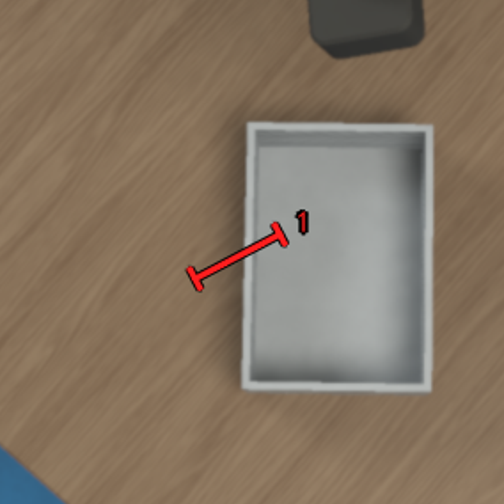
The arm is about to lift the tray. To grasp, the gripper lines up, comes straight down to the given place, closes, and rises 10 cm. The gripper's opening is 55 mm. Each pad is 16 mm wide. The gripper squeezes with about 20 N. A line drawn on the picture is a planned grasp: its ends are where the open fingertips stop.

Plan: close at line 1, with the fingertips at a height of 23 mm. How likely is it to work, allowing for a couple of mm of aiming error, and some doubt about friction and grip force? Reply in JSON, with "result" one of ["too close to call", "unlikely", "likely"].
{"result": "likely"}
